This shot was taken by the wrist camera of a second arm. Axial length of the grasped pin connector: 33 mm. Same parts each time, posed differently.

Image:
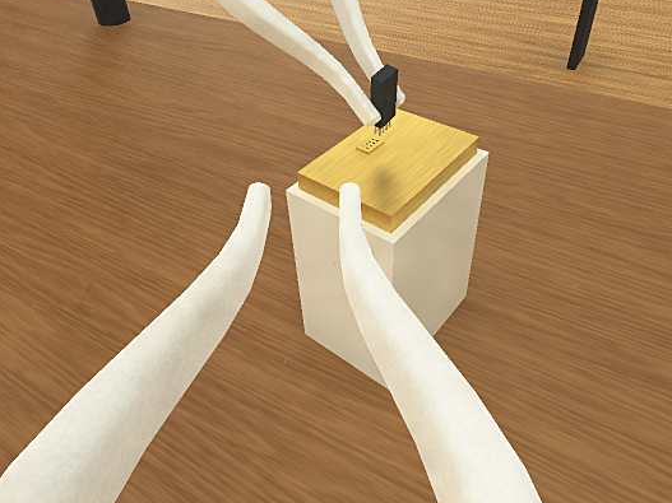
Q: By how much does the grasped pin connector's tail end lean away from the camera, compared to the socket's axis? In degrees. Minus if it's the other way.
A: -13
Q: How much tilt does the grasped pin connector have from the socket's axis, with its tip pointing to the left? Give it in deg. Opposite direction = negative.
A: 1
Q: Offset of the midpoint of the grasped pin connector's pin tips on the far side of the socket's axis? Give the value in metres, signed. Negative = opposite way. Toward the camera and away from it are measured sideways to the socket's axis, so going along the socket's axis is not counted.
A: -0.003

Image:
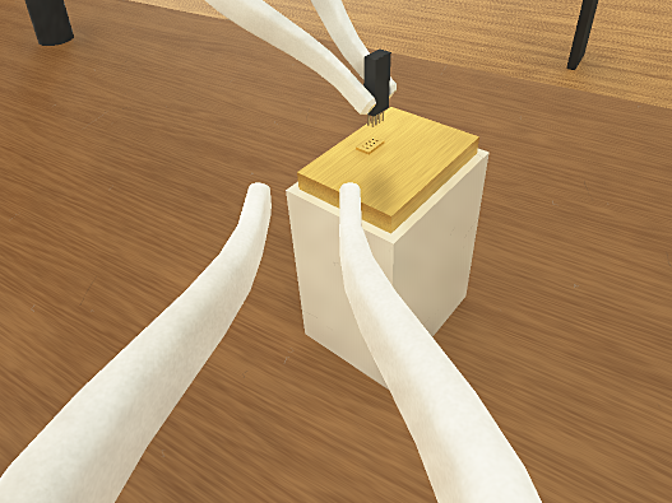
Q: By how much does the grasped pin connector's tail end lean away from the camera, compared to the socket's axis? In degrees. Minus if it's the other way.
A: 2
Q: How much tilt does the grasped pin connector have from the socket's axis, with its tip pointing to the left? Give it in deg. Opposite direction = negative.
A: 2
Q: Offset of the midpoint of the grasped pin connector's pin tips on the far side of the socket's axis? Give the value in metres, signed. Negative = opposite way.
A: -0.003

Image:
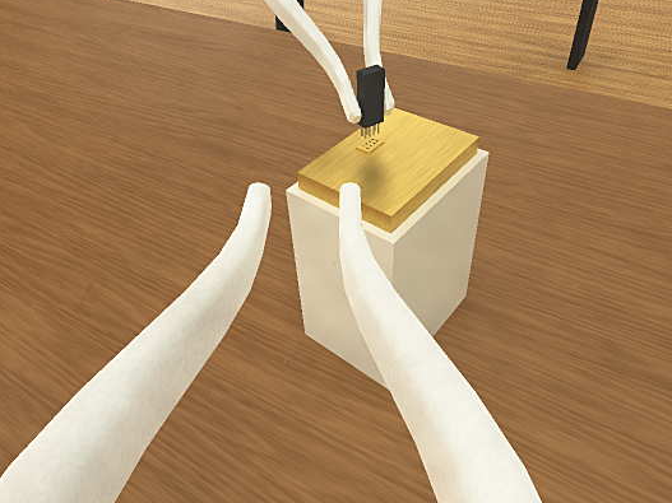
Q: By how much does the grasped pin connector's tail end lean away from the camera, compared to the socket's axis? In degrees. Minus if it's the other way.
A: 1
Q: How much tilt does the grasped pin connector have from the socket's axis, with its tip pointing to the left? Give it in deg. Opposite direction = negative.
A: 1
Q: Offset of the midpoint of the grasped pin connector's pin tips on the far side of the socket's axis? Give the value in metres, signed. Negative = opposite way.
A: 0.000

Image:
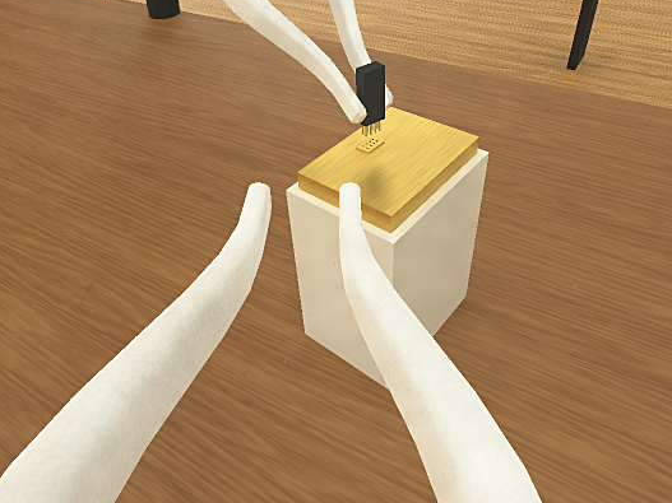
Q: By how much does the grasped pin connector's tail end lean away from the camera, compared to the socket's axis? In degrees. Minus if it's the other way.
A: -1
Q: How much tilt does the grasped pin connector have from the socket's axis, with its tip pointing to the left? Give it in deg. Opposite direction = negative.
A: -1
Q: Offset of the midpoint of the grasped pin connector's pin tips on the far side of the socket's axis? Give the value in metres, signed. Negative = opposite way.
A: -0.004

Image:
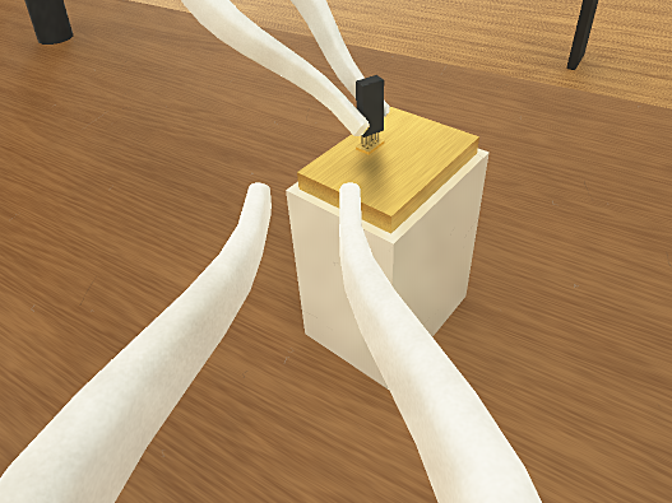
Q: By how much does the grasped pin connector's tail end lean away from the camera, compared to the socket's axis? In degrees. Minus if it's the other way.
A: 0
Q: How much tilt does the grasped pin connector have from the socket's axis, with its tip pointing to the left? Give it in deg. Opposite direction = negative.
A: 0
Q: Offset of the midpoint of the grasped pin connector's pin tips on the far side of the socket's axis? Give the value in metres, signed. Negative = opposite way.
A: 0.000

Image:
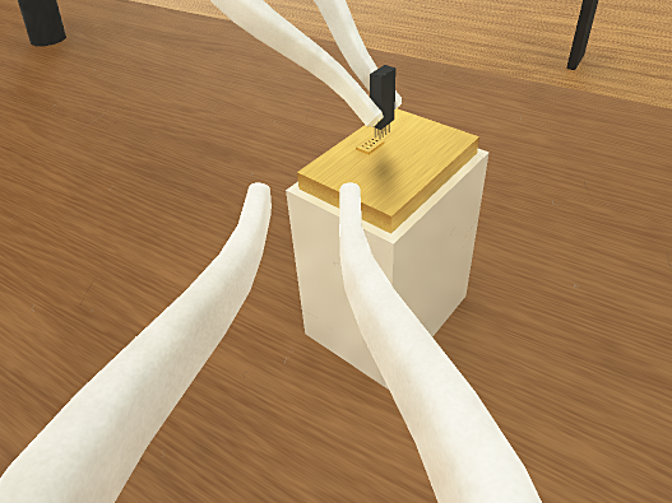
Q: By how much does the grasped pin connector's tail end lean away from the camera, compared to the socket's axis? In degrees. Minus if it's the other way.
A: 0
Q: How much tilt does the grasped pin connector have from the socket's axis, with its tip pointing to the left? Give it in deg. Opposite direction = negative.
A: 0
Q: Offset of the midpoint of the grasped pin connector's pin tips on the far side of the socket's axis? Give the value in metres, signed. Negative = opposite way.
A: 0.001

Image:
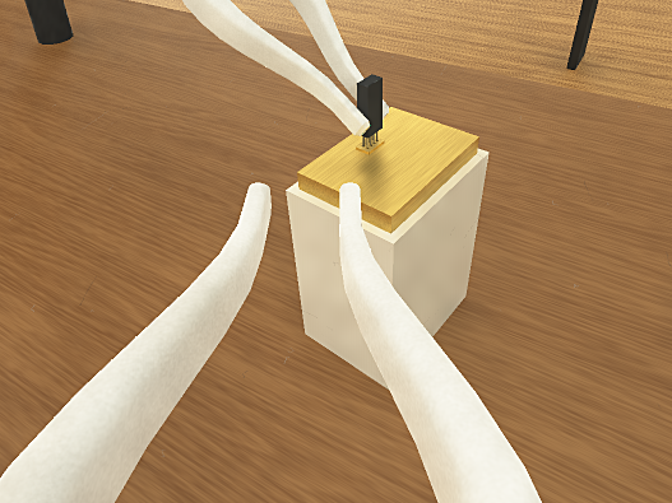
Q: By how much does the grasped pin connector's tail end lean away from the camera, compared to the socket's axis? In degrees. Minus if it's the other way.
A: 0
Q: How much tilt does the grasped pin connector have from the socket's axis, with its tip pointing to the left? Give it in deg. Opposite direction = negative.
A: 0
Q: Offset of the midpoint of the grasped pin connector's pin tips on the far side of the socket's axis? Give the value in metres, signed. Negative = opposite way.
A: 0.000

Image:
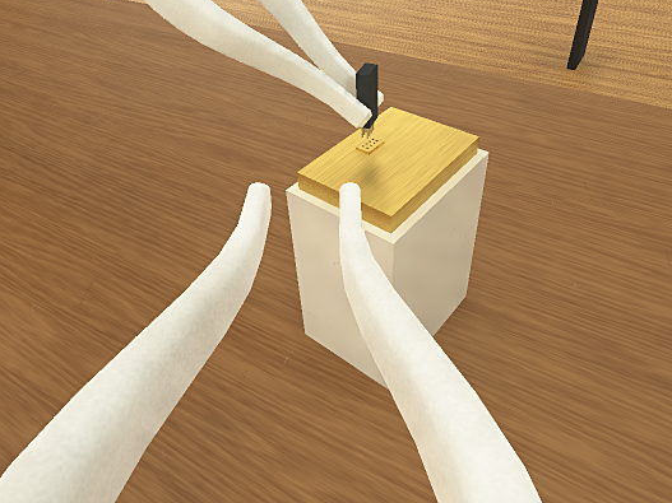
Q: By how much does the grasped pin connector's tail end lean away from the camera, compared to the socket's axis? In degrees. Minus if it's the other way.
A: 0
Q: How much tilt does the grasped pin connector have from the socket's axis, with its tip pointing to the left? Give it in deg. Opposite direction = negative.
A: 0
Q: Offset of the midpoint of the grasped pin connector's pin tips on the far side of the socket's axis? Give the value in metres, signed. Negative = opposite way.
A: -0.002
